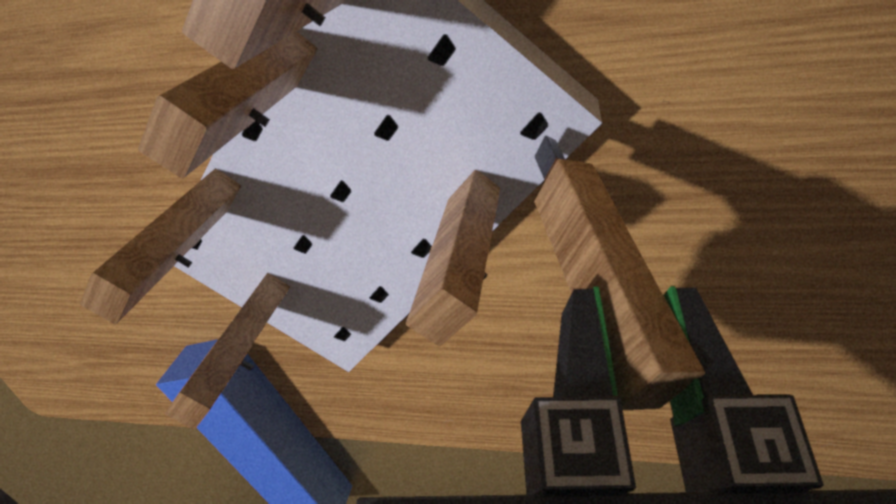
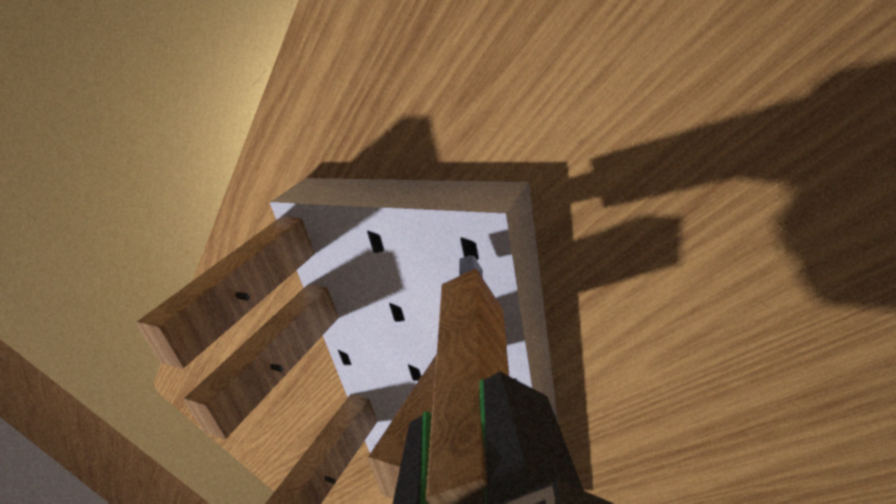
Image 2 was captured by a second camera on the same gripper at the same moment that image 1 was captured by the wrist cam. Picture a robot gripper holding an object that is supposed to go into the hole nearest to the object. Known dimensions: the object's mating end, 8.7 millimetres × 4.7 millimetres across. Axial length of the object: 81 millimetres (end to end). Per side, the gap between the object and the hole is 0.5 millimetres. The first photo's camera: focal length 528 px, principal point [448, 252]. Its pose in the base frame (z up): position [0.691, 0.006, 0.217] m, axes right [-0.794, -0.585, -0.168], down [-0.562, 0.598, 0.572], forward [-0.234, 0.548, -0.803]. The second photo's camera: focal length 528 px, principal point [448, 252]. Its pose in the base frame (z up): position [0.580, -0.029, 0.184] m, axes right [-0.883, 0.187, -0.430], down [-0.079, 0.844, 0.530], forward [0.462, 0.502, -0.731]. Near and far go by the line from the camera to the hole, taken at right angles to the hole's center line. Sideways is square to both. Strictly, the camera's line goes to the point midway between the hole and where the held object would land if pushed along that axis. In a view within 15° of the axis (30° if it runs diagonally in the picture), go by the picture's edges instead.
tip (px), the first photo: [545, 147]
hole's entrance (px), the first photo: [535, 127]
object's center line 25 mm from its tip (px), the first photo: [572, 203]
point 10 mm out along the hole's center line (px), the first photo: [534, 140]
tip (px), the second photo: [472, 265]
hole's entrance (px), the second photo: [469, 250]
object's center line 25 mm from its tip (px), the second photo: [472, 315]
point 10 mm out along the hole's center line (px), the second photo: [457, 267]
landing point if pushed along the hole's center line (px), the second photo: [482, 251]
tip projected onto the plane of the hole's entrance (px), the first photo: [546, 136]

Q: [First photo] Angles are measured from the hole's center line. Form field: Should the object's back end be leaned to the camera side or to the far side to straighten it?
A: The back end should be leaned 15.6° to the camera side.

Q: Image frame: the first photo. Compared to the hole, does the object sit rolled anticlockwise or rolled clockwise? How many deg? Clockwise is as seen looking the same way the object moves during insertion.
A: anticlockwise, 19.4°

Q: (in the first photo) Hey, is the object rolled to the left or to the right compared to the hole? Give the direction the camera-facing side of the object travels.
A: left

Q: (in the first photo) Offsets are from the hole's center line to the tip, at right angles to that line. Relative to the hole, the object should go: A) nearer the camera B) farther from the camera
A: A

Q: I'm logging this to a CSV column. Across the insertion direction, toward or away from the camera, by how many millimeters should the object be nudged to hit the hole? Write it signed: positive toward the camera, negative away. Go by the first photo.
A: 2.7

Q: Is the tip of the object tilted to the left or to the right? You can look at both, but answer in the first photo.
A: The tip is tilted to the left.

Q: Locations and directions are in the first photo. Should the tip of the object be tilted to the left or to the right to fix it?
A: The tip should be tilted to the right.

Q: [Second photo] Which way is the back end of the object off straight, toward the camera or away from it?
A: Toward the camera, by 15.9°.

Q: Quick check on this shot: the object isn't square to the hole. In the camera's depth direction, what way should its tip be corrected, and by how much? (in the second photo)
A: Toward the camera, 15.9°
